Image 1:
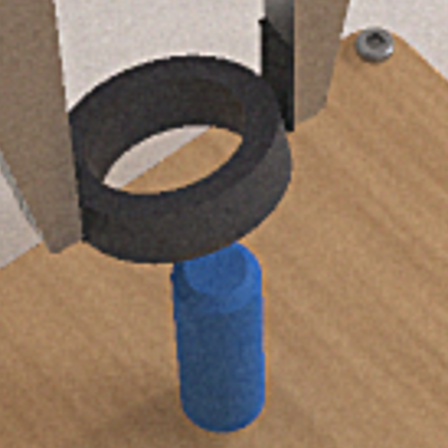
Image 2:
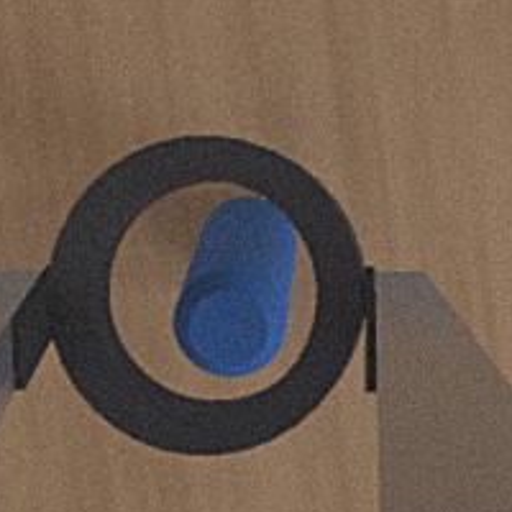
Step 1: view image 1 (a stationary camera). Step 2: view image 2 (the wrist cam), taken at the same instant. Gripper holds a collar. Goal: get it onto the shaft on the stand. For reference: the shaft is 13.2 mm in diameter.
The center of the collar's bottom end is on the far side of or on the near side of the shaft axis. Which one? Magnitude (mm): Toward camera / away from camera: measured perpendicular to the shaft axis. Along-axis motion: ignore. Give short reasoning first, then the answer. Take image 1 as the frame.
Image 1: leading end at [180, 183], shaft at [215, 268]
Image 2: leading end at [215, 290], shaft at [228, 329]
Let g be the gap along the axis, d the offset away from image 1's camera, and s the offset to the right in image 1
s ≈ -4.2 mm
In image 1 it looks 12.0 mm out along the axis: 0.57 g + 0.82 d + 0.01 s = 12.0
In image 2 it looks -3.7 mm out along the axis: 0.34 g - 0.91 d + 0.25 s = -3.7
Solving: g = 11.0 mm, d = 7.0 mm
Final answer: far side, 7.0 mm

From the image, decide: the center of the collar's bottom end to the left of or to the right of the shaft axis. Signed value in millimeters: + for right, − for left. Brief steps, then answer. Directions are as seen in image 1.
Leading end at [180, 183], shaft at [215, 268]
Gap along the axis ≈ 11.1 mm
Pushed straight on, it lands at [183, 229]
Its miss has a component of 29.4 px left
Scale that way ≈ 6.95 px/mm
Offset = 29.4 / 6.95 = 4.2 mm
Final answer: -4.2

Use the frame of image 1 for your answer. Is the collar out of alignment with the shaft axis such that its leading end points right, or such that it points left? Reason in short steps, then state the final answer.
Leading end at [180, 183]
10 mm back along its center line: [163, 129]
If it were straight, that would be at [177, 139]
The difference has a component of 13.3 px left
At about 7.27 px/mm, that's 13.3 / 7.27 = 1.8 mm
Its rear end leans asin(1.8 / 10) = 10° that way, so its leading end points right
Final answer: right

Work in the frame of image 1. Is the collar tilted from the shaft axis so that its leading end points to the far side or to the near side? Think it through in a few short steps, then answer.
If it were straight, the collar would be seen about 36° from end-on
It's seen about 49° from end-on
Its rear end leans 49 - 36 = 13° to the far side, so its leading end points to the near side
Final answer: near side
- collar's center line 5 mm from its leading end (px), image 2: [208, 292]
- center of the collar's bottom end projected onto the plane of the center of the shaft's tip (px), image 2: [224, 260]

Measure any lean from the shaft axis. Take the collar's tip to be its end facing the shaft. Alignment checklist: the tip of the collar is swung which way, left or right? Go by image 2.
right

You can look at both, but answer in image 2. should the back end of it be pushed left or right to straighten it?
right
